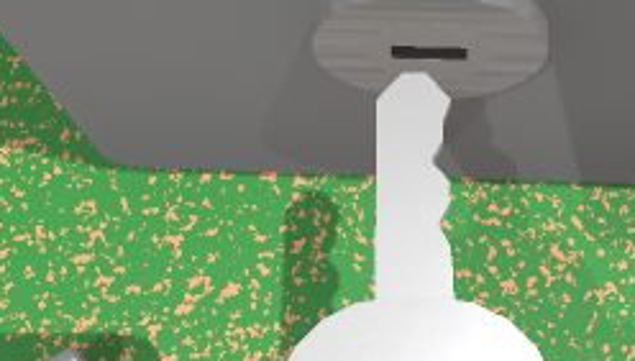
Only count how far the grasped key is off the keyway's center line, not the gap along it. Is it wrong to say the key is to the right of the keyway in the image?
Yes
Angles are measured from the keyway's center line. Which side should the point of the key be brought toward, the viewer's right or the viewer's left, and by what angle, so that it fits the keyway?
The viewer's right, 2°
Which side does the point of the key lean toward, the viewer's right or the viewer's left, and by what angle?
The viewer's left, 2°
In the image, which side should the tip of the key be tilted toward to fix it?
Right
